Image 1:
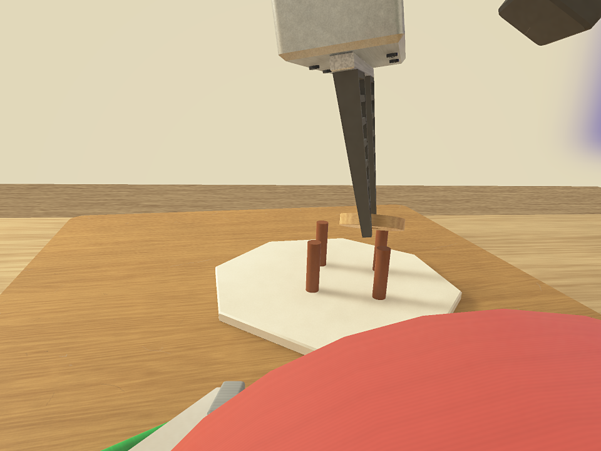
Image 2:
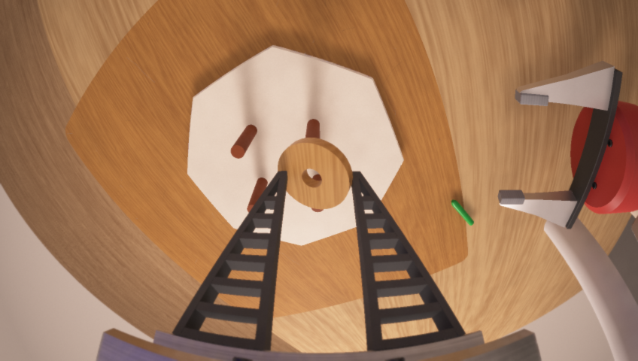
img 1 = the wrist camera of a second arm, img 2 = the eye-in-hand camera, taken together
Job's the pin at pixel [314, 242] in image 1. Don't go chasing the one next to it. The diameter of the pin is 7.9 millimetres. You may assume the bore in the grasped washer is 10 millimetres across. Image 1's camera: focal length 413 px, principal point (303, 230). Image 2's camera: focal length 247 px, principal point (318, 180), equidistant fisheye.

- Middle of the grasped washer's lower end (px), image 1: (371, 227)
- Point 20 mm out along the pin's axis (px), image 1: (315, 208)
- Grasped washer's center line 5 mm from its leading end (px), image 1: (372, 218)
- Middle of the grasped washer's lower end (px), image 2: (316, 171)
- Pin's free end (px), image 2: (317, 207)
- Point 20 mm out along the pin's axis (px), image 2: (317, 231)
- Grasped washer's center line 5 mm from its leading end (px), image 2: (312, 177)
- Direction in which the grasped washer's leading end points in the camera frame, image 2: [0.36, -0.52, 0.77]
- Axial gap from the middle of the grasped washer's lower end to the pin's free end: 12.0 mm
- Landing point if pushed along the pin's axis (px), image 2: (316, 159)
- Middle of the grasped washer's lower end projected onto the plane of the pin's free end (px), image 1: (369, 248)

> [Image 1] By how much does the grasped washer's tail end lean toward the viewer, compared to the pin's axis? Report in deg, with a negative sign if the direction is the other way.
-21

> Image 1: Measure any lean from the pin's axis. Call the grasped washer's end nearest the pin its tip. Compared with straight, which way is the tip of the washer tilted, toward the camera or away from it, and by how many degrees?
Toward the camera, 21°

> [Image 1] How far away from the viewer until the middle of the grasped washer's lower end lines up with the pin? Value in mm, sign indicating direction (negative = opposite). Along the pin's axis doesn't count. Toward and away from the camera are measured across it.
3.4

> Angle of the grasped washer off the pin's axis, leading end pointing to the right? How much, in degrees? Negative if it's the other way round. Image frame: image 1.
-2

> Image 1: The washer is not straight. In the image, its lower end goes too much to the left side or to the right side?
left
